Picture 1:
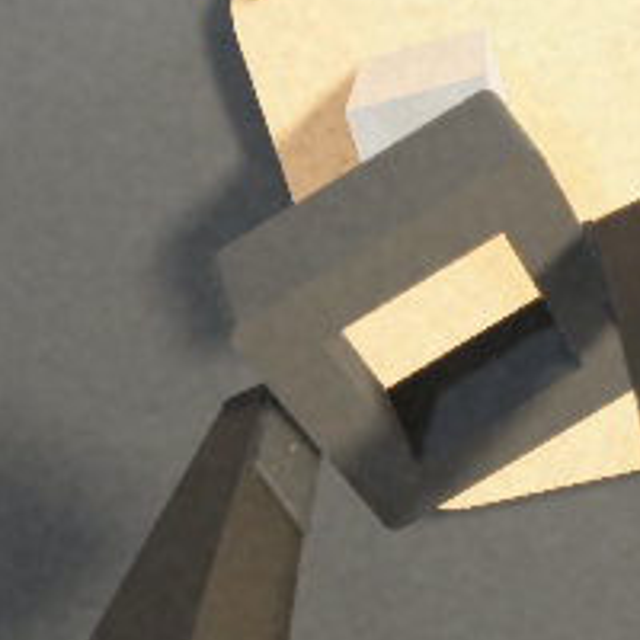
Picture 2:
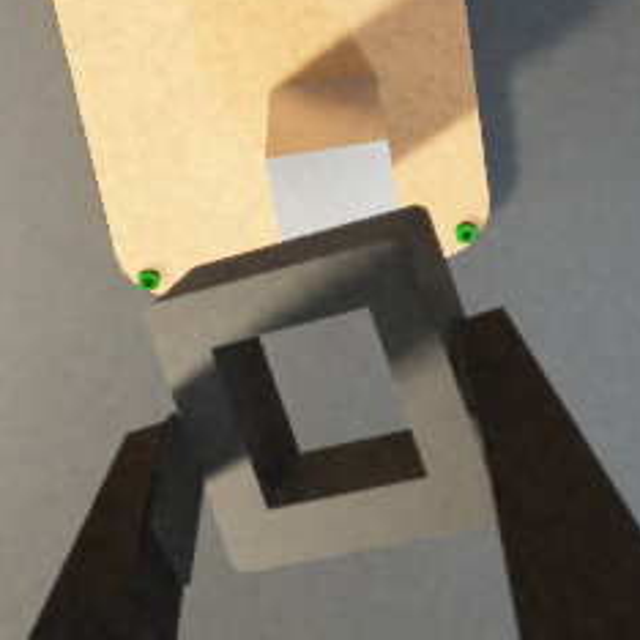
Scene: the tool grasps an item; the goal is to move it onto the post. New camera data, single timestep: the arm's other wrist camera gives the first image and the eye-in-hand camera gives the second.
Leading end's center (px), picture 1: (422, 282)
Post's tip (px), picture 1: (434, 160)
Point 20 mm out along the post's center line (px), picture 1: (429, 210)
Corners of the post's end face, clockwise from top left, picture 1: (344, 111), (486, 73), (522, 207), (386, 241)
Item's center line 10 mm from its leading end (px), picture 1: (447, 332)
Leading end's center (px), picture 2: (345, 361)
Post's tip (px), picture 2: (335, 204)
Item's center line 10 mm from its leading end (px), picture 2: (325, 395)
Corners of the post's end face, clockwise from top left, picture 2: (264, 158), (387, 140), (404, 247), (285, 265)
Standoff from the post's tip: 42 mm
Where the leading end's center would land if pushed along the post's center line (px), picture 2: (335, 203)
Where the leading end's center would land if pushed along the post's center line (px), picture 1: (435, 161)
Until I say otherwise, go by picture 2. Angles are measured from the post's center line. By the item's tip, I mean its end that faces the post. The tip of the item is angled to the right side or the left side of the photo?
It is angled to the right side.
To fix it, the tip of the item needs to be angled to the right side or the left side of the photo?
It needs to be angled to the left side.
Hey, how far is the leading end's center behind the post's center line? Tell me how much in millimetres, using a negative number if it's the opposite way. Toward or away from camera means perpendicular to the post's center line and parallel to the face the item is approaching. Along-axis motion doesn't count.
0
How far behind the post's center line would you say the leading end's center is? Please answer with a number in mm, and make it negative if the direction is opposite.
0
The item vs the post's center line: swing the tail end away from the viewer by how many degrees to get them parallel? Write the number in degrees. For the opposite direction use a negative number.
13
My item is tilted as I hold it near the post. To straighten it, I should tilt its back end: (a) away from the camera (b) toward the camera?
a
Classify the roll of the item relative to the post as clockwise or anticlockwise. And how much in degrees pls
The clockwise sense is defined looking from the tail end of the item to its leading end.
Anticlockwise, 13°
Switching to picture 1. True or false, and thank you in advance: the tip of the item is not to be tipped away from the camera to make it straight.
False
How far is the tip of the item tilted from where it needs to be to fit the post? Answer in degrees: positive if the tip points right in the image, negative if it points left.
-19°
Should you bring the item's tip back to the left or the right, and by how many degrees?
The right, 19°
